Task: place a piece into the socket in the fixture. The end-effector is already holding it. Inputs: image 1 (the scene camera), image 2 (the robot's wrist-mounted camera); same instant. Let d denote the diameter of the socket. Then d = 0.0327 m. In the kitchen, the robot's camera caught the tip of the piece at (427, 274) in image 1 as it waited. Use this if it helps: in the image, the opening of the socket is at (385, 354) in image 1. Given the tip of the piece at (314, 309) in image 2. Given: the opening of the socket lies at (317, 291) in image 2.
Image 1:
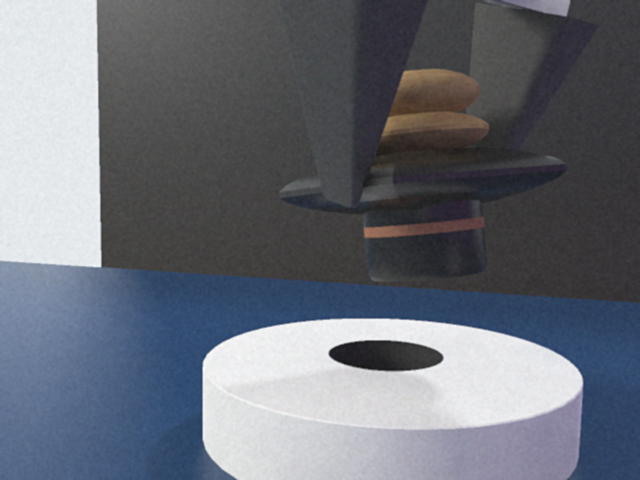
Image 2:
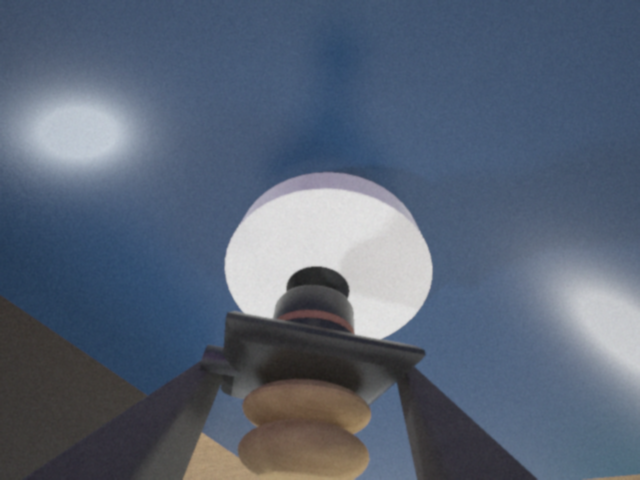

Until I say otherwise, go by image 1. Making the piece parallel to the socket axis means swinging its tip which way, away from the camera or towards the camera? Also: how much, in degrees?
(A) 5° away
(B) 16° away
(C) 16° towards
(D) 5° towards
A
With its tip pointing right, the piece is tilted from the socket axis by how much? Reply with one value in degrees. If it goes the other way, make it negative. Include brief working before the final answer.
Tip at (427, 274)
50 mm back along its center line: (410, 87)
If it were straight, that would be at (434, 85)
The difference has a component of 23.4 px left
At about 3.83 px/mm, that's 23.4 / 3.83 = 6.1 mm
Its back end leans asin(6.1 / 50) = 7° that way, so its tip points right
=> 7
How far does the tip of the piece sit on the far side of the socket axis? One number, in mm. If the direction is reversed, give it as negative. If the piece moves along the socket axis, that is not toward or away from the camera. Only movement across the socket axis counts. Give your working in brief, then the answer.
Image 1: tip at (427, 274), socket at (385, 354)
Image 2: tip at (314, 309), socket at (317, 291)
Let g be the gap along the axis, d the offset away from image 1's camera, and s the offset to the right in image 1
s ≈ 10.8 mm
In image 1 it looks 21.8 mm out along the axis: 0.96 g + 0.27 d - 0.01 s = 21.8
In image 2 it looks -0.7 mm across the axis (right is positive): -0.78 d - 0.63 s = -0.7
Solving: g = 25.0 mm, d = -7.8 mm
=> -7.8
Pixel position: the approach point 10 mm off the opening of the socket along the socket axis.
(386, 320)
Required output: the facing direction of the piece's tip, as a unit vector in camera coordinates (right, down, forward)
[0.09, 0.99, 0.04]
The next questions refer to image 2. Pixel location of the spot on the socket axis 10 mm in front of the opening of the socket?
(316, 305)
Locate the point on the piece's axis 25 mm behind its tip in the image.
(309, 371)
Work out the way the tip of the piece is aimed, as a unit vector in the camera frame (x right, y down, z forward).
[0.05, -0.65, 0.76]
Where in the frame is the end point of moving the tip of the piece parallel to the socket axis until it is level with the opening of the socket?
(318, 270)
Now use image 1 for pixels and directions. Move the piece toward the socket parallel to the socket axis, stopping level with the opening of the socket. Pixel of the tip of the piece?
(424, 364)
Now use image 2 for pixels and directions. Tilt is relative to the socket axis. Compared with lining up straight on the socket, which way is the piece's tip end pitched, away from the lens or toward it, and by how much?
Toward the lens, 8°
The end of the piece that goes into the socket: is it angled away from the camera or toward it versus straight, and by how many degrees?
Toward the camera, 8°
